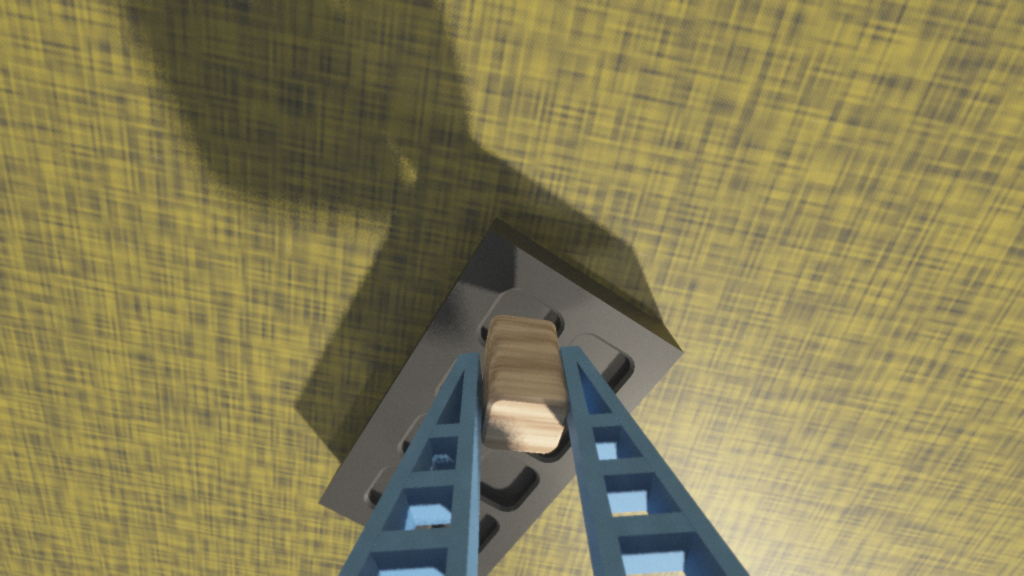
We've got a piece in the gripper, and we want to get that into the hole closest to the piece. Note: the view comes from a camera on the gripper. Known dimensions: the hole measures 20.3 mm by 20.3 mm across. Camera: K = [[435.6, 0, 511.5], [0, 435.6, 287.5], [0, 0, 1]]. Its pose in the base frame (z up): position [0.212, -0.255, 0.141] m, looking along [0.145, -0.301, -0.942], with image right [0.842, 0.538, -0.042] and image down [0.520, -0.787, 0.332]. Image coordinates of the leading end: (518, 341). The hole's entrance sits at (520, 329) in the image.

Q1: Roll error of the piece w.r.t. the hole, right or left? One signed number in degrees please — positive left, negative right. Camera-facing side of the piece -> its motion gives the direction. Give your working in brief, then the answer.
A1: Across its leading end, its midline runs from (489, 337) to (547, 344)
Matched to the hole, that would run from (493, 329) to (542, 352)
So it's rolled about 23° left
=> 23

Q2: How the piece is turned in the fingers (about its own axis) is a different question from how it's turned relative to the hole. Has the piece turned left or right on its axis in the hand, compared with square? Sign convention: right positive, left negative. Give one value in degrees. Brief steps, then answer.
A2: Across its leading end, its midline runs from (489, 337) to (547, 344)
Square in the fingers, that would run from (489, 343) to (547, 339)
So it's rolled about 13° right
=> 13

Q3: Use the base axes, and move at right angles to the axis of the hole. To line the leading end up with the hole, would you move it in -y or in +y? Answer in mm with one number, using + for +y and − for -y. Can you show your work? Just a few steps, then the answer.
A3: Move right ≈ 0.2 mm, along [0.87, 0.50, 0.00]
Move away from the camera ≈ 3.1 mm, along [0.50, -0.87, 0.00]
y: 0.2 × 0.5 + 3.1 × -0.87 = -2.6 mm
=> -2.6

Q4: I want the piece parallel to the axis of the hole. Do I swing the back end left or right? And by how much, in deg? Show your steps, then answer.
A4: Leading end at (518, 341)
20 mm back along its center line: (522, 397)
If it were straight, that would be at (516, 380)
The difference has a component of 7.1 px right
At about 4.34 px/mm, that's 7.1 / 4.34 = 1.6 mm
Its back end leans asin(1.6 / 20) = 5° that way, so its leading end points left
=> Left, 5 degrees

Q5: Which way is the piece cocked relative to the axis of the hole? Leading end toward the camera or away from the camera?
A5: Toward

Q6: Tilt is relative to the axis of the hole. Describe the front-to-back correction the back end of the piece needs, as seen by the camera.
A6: Leaning toward the camera

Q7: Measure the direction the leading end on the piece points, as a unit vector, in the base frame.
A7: [-0.19, 0.17, -0.97]

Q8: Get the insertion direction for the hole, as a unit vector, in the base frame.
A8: [0.00, 0.00, -1.00]

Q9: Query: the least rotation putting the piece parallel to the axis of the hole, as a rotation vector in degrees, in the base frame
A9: [-10, -11, 0]

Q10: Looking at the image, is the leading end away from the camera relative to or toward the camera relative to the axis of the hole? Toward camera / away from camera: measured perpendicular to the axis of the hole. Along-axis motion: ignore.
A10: Toward

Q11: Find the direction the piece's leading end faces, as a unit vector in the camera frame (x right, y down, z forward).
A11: [-0.03, -0.55, 0.83]

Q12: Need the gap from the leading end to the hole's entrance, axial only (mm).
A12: 14.3 mm

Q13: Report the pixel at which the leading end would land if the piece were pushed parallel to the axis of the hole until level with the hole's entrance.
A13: (520, 320)
